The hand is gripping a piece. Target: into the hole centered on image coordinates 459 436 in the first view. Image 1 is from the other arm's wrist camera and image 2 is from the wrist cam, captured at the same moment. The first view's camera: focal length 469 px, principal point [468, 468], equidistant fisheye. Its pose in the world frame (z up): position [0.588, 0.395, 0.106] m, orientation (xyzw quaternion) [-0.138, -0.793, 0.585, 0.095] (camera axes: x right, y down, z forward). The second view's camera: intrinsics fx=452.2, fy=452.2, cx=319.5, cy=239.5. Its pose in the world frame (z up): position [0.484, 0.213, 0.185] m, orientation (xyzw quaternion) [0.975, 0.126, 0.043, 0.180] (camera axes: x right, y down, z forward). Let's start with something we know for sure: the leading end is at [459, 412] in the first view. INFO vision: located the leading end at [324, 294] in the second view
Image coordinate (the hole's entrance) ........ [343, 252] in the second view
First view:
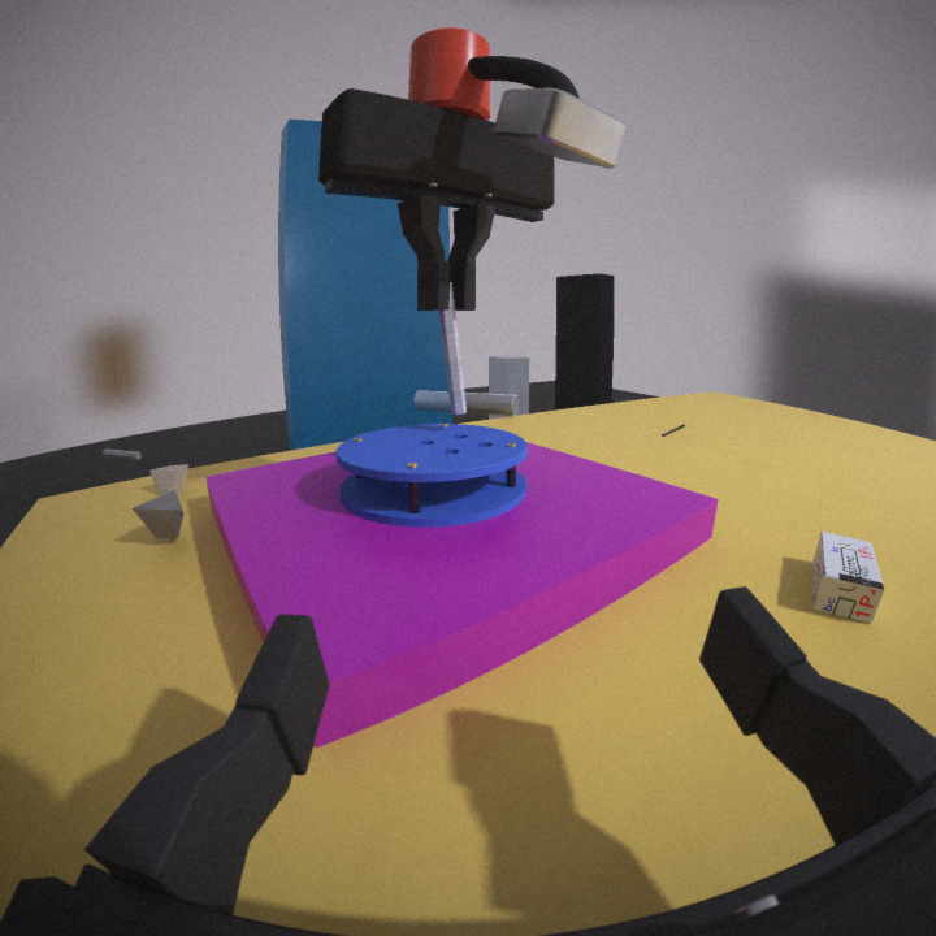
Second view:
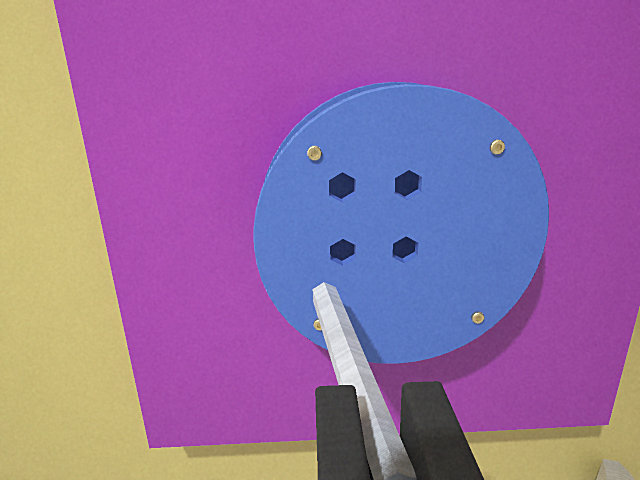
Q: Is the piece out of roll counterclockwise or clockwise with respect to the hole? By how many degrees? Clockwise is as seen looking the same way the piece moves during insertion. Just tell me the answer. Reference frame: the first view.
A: 0°
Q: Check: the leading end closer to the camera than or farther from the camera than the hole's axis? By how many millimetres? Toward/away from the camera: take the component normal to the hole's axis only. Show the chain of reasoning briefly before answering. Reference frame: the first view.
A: The first view: leading end at [459, 412], hole at [459, 436]
The second view: leading end at [324, 294], hole at [343, 252]
Let g be the gap along the axis, d the offset away from the first view's camera, and s the offset to the right in the first view
s ≈ 0.3 mm
In the first view it looks 13.2 mm out along the axis: 0.97 g + 0.23 d = 13.2
In the second view it looks -8.6 mm across the axis (right is positive): -0.72 d - 0.7 s = -8.6
Solving: g = 10.8 mm, d = 11.7 mm
Answer: 11.7 mm farther
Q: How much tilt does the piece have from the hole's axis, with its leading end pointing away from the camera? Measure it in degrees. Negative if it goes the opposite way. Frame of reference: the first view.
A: 4
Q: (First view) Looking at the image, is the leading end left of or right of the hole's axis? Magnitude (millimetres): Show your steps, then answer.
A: Leading end at [459, 412], hole at [459, 436]
Gap along the axis ≈ 10.8 mm
Pushed straight in, it lands at [459, 431]
Its miss has a component of 0.5 px right
Scale that way ≈ 1.81 px/mm
Offset = 0.5 / 1.81 = 0.3 mm
Answer: 0.3 mm right
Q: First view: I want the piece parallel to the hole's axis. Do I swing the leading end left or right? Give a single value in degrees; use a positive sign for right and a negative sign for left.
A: -6
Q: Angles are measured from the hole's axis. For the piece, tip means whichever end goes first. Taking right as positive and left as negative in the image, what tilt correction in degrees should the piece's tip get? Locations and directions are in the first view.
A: -6°
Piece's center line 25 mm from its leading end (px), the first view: [454, 369]
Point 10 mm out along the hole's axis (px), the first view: [458, 418]
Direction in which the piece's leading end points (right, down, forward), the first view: [0.11, 0.92, 0.37]
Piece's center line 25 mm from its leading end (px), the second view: [340, 337]
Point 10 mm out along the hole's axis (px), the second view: [345, 265]
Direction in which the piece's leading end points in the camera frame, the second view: [-0.16, -0.35, 0.92]
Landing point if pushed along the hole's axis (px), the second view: [322, 279]
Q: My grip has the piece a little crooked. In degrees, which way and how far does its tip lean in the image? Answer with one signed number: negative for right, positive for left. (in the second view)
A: 7°
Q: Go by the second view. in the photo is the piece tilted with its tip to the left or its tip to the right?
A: left
